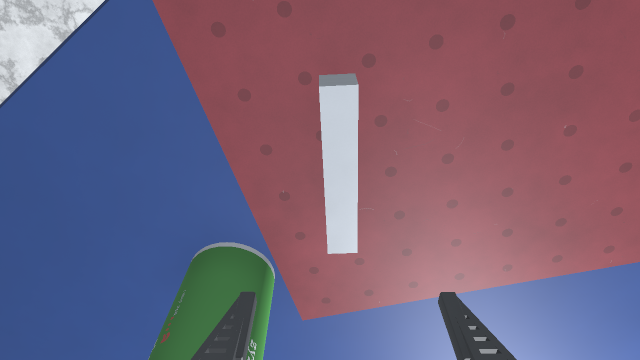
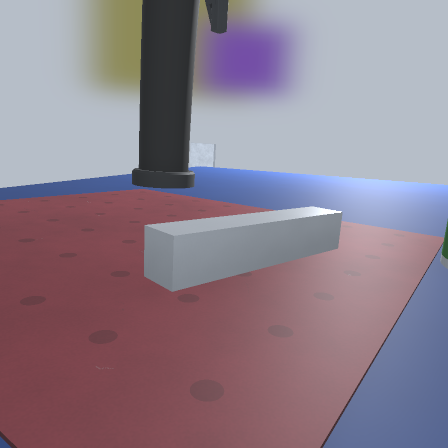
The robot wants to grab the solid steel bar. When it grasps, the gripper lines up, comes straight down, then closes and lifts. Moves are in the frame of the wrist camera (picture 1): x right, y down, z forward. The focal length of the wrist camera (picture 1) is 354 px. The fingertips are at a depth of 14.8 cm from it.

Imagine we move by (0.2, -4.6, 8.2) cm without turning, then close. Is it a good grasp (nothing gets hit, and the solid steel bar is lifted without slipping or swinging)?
No

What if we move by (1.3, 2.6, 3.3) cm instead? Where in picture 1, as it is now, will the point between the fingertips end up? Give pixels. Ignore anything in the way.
(368, 326)

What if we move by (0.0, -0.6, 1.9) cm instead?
(344, 270)
